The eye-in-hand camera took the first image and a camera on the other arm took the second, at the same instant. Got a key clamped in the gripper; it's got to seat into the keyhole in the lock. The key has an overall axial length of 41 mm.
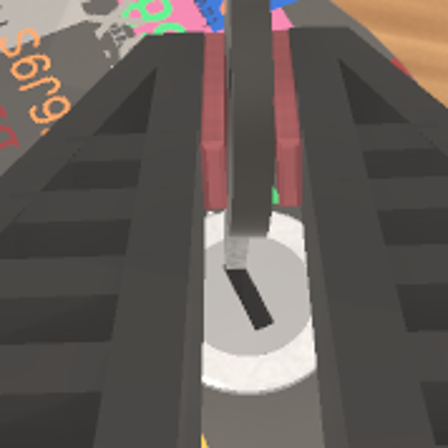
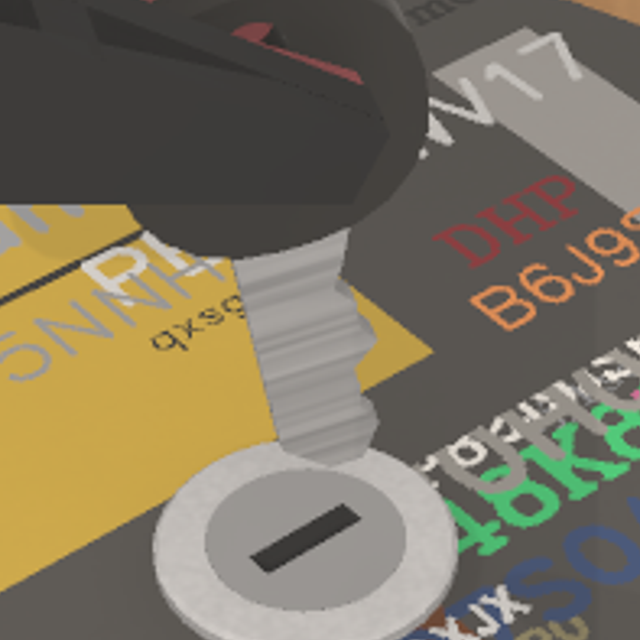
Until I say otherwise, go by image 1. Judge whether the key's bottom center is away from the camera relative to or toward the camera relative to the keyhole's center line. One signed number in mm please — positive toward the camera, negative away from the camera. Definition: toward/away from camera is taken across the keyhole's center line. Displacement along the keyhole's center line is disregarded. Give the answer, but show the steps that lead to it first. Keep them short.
Image 1: bottom at (233, 239), keyhole at (248, 293)
Image 2: bottom at (343, 452), keyhole at (305, 538)
Let g be the gap along the axis, d the offset away from image 1's camera, and s the offset to the right in image 1
s ≈ -1.2 mm
In image 1 it looks 5.6 mm out along the axis: 0.42 g + 0.91 d + 0.01 s = 5.6
In image 2 it looks 5.9 mm out along the axis: 0.71 g + 0.18 d - 0.68 s = 5.9
Solving: g = 6.3 mm, d = 3.2 mm
=> -3.2
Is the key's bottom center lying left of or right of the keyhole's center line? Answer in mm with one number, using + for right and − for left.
-1.2
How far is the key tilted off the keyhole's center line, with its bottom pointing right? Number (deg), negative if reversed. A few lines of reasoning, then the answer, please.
Bottom at (233, 239)
30 mm back along its center line: (245, 114)
If it were straight, that would be at (220, 66)
The difference has a component of 21.8 px right
At about 12.48 px/mm, that's 21.8 / 12.48 = 1.7 mm
Its upper end leans asin(1.7 / 30) = 3° that way, so its bottom points left
=> -3
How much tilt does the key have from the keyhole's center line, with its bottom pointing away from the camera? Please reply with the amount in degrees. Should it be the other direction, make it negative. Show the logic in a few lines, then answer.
If it were straight, the key would be seen about 28° from end-on
It's seen about 19° from end-on
Its upper end leans 28 - 19 = 9° toward the camera, so its bottom points away from the camera
=> +9
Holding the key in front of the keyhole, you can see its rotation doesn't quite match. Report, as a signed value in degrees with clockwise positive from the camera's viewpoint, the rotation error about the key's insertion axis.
+23 degrees
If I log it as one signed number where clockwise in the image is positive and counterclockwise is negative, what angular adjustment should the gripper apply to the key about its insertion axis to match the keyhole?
-23°
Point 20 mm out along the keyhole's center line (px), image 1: (242, 200)
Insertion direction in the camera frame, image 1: [0.06, 0.53, 0.84]
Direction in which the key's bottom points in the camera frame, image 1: [-0.01, 0.40, 0.92]
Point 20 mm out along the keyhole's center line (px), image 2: (295, 319)
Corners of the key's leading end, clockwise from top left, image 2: (322, 447), (356, 437), (364, 456), (330, 467)
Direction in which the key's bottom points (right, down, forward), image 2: [0.07, 0.56, 0.82]
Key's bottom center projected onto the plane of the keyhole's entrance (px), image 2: (345, 517)
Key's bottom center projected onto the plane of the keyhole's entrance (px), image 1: (235, 267)
